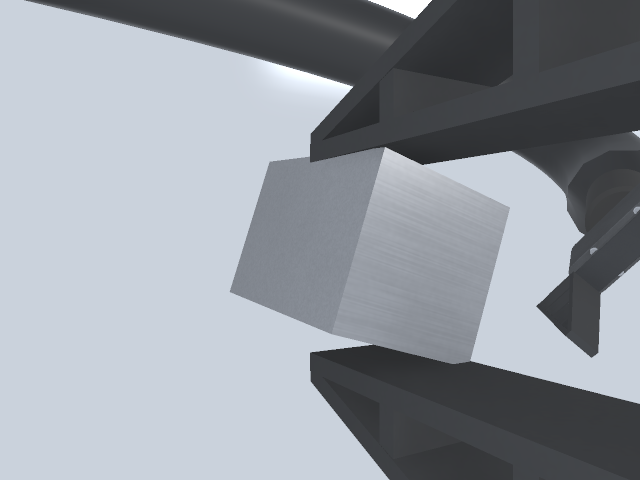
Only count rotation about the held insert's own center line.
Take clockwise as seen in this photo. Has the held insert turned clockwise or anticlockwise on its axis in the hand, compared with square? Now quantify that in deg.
clockwise, 17 degrees
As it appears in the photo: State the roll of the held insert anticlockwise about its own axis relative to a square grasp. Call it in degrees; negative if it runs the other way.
-17
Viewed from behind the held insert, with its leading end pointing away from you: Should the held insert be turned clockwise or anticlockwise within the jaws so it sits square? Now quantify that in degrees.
anticlockwise, 17 degrees
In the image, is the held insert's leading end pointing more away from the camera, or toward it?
away
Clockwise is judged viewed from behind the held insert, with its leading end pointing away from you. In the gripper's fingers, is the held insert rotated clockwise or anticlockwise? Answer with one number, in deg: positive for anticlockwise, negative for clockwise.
-17
